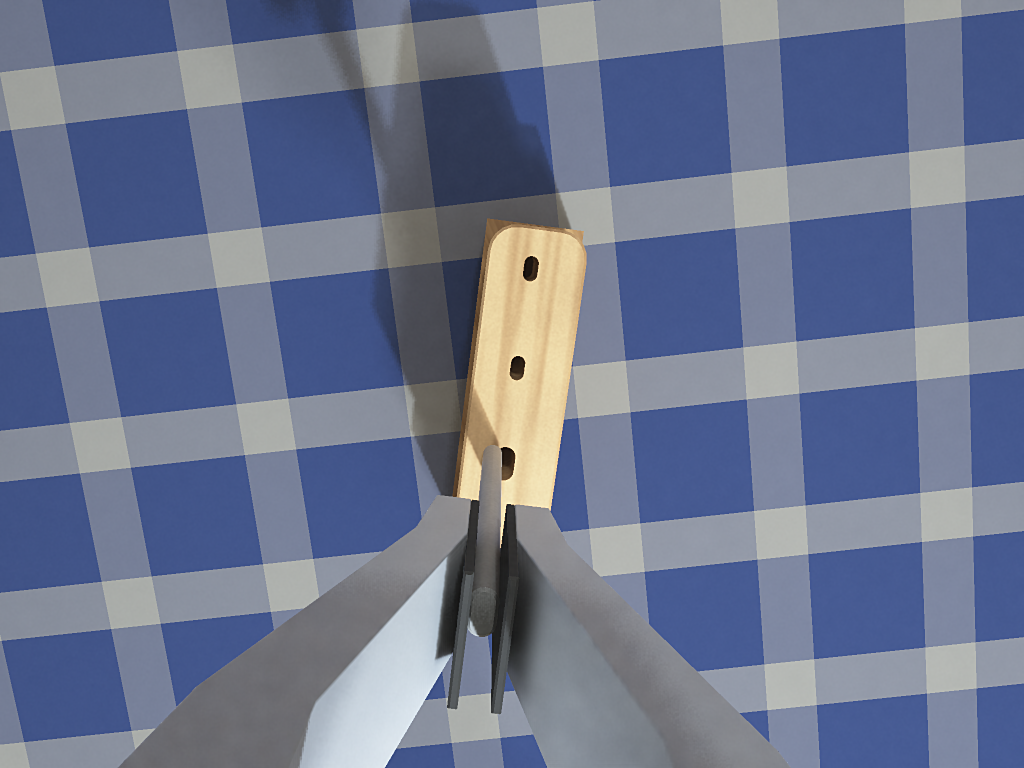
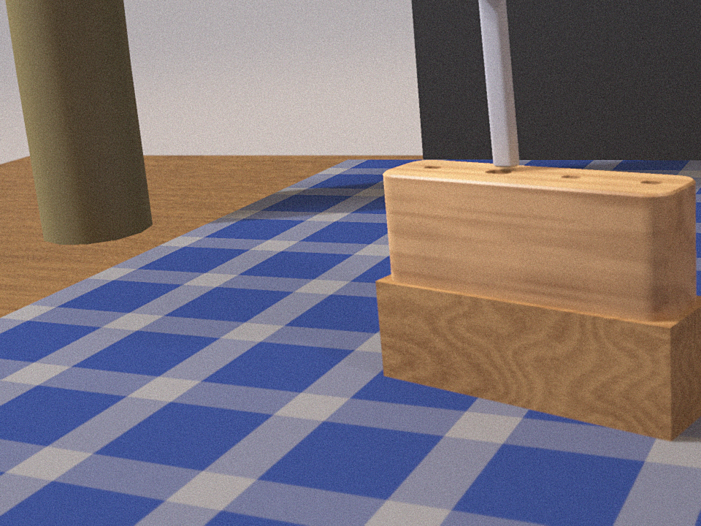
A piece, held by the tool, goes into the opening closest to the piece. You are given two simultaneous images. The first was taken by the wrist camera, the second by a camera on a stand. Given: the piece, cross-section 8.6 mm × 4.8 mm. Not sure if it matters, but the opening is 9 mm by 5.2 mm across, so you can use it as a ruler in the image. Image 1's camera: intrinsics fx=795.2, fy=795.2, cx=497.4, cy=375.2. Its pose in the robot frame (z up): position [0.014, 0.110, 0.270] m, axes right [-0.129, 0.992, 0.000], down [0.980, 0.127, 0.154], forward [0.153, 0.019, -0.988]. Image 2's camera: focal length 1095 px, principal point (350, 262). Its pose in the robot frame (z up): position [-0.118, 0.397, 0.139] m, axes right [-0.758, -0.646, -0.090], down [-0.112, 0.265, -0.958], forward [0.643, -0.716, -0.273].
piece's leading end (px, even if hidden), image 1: (491, 460)
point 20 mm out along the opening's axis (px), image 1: (505, 486)
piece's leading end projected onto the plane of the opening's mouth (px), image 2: (506, 169)
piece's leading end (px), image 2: (506, 165)
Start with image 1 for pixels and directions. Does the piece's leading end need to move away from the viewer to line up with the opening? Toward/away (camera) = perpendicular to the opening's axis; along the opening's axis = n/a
yes
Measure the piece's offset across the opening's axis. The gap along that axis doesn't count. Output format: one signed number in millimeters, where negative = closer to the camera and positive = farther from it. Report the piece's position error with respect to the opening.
-1.3
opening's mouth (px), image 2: (498, 172)
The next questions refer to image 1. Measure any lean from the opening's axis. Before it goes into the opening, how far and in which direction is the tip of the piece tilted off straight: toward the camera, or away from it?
2° toward the camera
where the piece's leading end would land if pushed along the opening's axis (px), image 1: (491, 459)
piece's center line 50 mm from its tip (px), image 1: (487, 537)
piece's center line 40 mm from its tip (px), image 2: (495, 35)
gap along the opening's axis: 1.2 mm
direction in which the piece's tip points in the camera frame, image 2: [0.12, 0.96, 0.24]
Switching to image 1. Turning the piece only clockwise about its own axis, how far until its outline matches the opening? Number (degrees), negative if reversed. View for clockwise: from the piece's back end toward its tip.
0
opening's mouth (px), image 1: (504, 463)
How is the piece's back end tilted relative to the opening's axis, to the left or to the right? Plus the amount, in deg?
left, 1°
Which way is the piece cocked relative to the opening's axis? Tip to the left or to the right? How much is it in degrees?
right, 1°
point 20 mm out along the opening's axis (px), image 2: (495, 107)
